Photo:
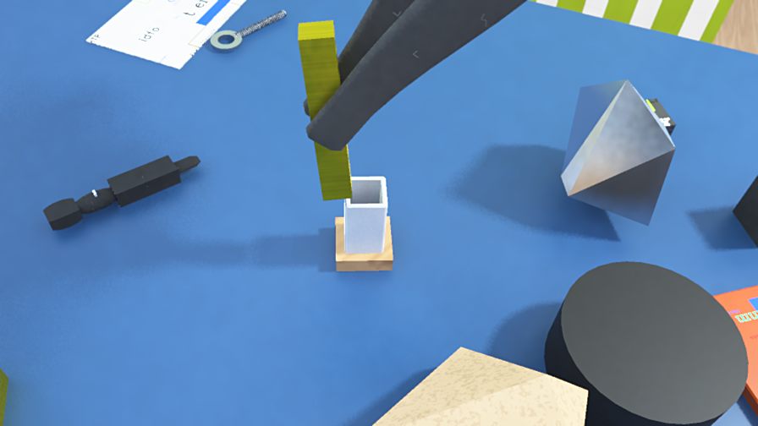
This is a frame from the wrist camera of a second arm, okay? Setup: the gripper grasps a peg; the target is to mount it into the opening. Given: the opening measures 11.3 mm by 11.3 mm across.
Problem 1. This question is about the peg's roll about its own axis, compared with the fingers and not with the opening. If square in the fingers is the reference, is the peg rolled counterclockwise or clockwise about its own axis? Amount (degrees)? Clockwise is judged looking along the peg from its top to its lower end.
clockwise, 4°
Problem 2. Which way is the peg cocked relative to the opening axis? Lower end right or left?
right
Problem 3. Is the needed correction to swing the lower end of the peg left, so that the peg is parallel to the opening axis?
yes
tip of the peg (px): (337, 189)
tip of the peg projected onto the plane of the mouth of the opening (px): (337, 194)
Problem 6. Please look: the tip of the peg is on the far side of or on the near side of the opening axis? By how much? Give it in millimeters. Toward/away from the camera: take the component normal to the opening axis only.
near side, 1.9 mm
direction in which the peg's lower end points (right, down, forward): [0.06, 0.73, 0.68]
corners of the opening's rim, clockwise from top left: (349, 179), (380, 179), (382, 203), (350, 203)
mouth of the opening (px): (365, 191)
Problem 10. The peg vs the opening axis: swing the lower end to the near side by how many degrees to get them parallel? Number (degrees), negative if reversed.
-7
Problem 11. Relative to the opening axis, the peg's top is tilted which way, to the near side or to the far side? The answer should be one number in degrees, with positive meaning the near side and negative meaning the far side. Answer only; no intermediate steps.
-7
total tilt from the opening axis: 9°
